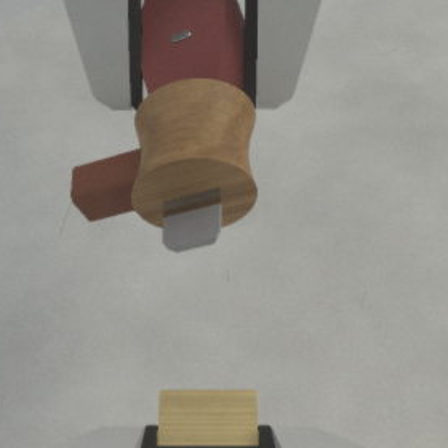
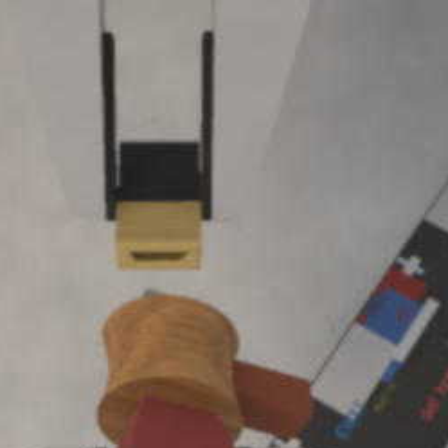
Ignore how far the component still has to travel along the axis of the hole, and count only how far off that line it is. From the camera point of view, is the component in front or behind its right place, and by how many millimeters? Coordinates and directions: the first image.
In front, 12.1 mm
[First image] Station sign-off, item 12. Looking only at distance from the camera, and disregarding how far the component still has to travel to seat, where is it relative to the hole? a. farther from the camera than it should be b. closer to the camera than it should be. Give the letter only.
b
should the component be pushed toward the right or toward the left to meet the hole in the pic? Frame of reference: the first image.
toward the right
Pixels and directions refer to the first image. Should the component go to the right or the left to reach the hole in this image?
The right
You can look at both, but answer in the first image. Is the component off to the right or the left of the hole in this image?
The left
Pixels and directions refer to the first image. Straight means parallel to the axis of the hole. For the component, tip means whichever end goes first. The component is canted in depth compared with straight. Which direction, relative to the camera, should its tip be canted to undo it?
Toward the camera
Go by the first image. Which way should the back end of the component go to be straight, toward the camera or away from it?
Away from the camera, by 6.9°.
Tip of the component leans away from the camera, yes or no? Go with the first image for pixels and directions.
Yes
